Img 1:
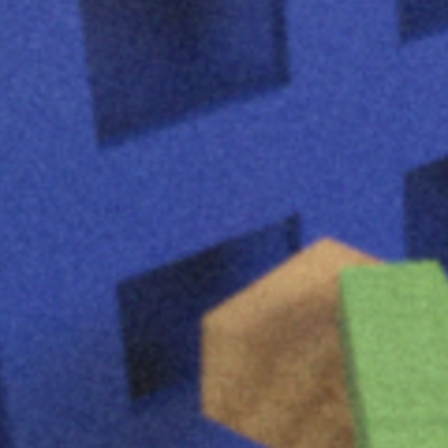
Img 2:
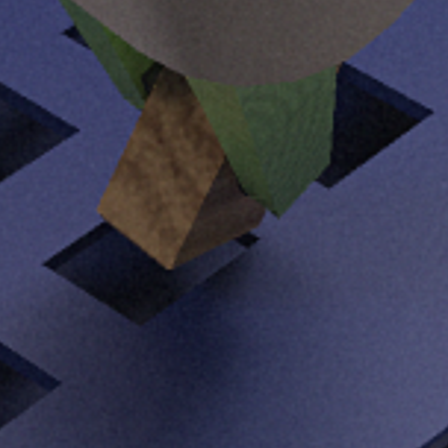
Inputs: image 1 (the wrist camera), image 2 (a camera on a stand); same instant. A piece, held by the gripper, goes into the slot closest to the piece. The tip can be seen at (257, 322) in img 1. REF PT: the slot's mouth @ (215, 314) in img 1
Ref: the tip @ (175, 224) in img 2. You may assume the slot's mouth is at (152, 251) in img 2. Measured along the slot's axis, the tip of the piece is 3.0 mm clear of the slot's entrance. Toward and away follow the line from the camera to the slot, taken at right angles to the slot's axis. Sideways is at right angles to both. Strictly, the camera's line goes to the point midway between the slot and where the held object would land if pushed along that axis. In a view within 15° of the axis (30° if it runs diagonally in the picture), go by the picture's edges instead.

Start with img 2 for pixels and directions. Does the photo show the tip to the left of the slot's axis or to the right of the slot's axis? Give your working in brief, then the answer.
Tip at (175, 224), slot at (152, 251)
Gap along the axis ≈ 3.0 mm
Pushed straight in, it lands at (173, 243)
Its miss has a component of 20.1 px right
Scale that way ≈ 8.63 px/mm
Offset = 20.1 / 8.63 = 2.3 mm
So: Right

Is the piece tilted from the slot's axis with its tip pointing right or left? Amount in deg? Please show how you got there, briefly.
Tip at (175, 224)
10 mm back along its center line: (208, 157)
If it were straight, that would be at (184, 157)
The difference has a component of 23.7 px right
At about 8.81 px/mm, that's 23.7 / 8.81 = 2.7 mm
Its tail end leans asin(2.7 / 10) = 16° that way, so its tip points left
So: 16° left

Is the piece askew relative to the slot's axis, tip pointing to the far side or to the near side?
Near side

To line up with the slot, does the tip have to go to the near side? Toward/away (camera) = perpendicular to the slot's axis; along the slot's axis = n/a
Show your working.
Img 2: tip at (175, 224), slot at (152, 251)
Img 1: tip at (257, 322), slot at (215, 314)
Let g be the gap along the axis, d the offset away from img 2's camera, and s the offset to the right in img 2
s ≈ 2.3 mm
In img 2 it looks 3.4 mm out along the axis: 0.76 g + 0.65 d = 3.4
In img 1 it looks -1.3 mm across the axis (down is positive): -0.98 d + 0.2 s = -1.3
Solving: g = 2.9 mm, d = 1.8 mm
So: Yes

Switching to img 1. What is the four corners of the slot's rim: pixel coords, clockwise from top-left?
(114, 283), (299, 211), (308, 343), (132, 417)

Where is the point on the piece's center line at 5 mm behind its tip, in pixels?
(297, 341)

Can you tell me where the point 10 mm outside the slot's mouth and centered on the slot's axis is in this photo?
(276, 348)

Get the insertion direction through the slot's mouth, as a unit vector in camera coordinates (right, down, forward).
[-0.48, -0.37, 0.79]

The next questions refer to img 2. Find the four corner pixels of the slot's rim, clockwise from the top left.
(41, 263), (163, 180), (261, 238), (140, 326)

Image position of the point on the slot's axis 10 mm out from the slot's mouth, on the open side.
(160, 185)

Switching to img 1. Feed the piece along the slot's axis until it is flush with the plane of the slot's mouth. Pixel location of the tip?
(239, 312)
